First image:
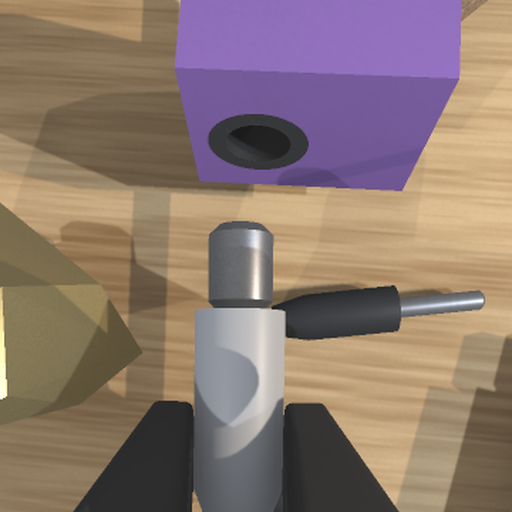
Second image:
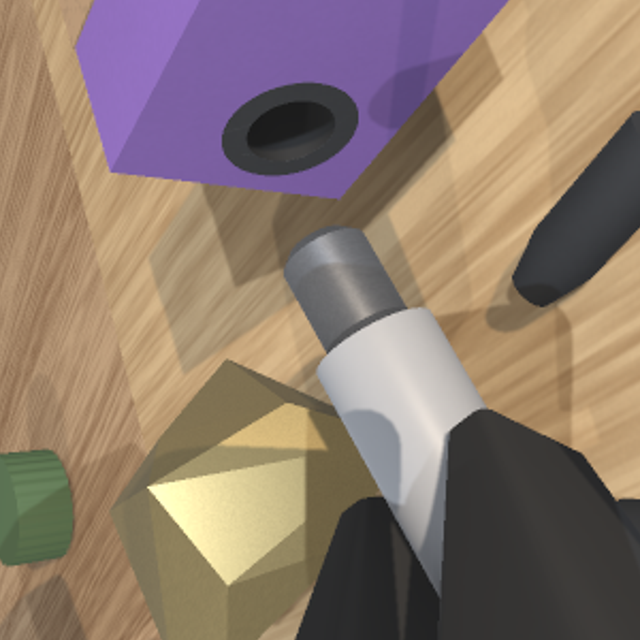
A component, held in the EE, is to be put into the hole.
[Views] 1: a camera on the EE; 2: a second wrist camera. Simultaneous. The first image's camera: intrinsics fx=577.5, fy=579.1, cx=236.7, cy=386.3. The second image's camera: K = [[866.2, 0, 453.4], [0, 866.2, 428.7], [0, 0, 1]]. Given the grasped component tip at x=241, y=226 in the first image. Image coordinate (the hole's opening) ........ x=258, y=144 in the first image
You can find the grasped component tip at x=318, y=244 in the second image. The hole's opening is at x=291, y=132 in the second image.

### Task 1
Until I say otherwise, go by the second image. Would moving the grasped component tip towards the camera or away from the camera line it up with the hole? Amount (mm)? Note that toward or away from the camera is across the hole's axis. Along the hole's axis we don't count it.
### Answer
1.2 mm towards
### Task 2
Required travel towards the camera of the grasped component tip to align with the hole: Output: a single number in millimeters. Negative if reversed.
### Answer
1.2
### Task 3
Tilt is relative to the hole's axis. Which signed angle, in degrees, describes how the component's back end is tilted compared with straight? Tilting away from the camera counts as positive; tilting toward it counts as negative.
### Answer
+4.7°
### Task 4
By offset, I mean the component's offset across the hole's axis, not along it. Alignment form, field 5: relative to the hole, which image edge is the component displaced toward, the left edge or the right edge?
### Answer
Left edge
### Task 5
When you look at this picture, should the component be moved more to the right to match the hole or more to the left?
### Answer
right
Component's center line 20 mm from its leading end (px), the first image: x=239, y=347
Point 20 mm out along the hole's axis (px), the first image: x=249, y=257
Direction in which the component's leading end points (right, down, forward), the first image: [0.01, -1.00, -0.05]
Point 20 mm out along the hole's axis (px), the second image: x=341, y=274
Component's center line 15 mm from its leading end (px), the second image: x=378, y=351
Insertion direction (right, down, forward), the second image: [-0.33, -0.91, 0.25]
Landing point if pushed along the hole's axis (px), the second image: x=282, y=141
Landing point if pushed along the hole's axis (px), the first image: x=247, y=142
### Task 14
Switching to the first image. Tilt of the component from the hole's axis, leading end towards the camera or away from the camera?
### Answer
Towards
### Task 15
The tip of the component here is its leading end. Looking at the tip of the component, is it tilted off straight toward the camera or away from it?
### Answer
Toward
